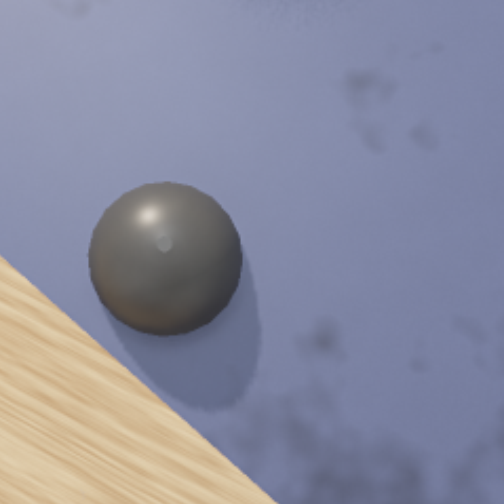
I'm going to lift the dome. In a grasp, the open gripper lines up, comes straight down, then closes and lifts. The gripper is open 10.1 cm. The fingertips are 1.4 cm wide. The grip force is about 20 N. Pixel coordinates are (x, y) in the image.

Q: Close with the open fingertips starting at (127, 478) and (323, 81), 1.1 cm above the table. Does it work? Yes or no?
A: No
